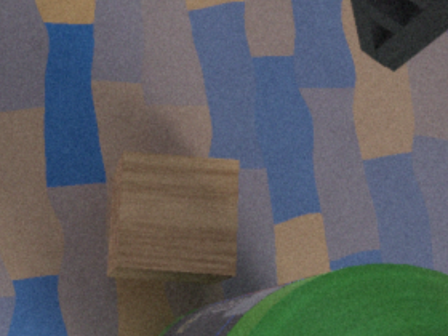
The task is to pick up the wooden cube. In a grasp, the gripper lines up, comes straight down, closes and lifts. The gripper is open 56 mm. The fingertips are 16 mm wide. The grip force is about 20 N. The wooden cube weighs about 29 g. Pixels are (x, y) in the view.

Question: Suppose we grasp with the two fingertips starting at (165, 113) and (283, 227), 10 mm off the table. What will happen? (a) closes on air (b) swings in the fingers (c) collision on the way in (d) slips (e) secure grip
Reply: d
